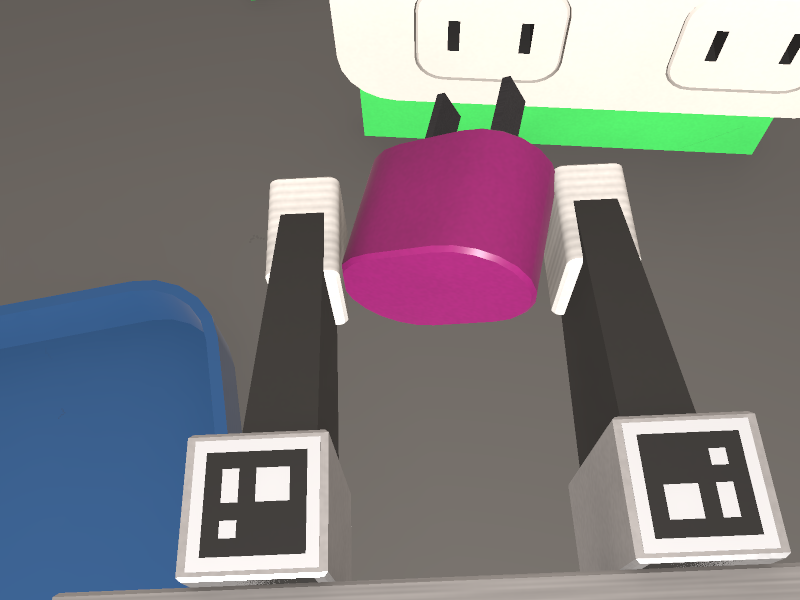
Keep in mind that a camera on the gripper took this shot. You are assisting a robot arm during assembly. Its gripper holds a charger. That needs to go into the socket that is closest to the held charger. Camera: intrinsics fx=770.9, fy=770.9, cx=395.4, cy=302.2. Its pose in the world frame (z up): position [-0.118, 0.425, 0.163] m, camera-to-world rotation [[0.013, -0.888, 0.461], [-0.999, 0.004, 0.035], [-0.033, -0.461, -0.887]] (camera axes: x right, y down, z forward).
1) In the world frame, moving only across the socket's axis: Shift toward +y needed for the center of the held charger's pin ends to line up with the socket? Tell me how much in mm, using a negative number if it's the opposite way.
-1
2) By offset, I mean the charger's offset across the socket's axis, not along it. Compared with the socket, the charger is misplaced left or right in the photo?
Left
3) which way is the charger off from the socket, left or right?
left
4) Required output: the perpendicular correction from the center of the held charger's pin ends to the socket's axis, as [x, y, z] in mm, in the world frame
[-0.1, -0.9, 3.5]
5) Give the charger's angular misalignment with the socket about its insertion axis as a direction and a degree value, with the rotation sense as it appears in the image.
anticlockwise 30 deg
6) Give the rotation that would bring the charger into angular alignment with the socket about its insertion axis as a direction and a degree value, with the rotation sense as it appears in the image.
clockwise 30 deg
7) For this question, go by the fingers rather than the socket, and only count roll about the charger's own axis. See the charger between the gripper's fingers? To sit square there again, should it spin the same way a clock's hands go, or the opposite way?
It should spin the same way as a clock's hands, by 30°.
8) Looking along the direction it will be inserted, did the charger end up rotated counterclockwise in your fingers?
Yes
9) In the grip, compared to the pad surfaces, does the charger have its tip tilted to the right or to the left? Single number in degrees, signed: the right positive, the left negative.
15
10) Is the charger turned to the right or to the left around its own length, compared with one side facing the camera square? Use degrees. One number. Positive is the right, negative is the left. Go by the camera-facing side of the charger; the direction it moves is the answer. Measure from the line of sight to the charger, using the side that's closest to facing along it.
-36
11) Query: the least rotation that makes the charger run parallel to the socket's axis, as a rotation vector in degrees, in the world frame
[0, 0, 8]
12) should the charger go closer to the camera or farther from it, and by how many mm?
closer to the camera, 3 mm
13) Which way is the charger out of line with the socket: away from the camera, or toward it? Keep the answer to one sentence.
It is out of line away from the camera.
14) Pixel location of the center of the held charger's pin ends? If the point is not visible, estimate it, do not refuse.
(481, 96)
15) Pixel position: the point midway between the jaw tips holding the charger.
(444, 202)
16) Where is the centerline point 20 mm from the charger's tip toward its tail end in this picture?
(458, 188)
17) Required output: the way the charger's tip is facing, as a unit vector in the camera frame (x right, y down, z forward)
[0.23, -0.86, 0.45]
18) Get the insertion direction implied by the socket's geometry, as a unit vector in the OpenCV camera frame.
[0.09, -0.89, 0.46]
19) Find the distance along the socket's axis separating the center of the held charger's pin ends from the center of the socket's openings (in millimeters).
10
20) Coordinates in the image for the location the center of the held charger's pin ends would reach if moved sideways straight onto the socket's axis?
(487, 82)
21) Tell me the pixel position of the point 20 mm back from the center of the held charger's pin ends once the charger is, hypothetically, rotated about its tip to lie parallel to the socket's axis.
(476, 190)
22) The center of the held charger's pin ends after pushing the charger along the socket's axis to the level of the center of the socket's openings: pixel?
(483, 52)
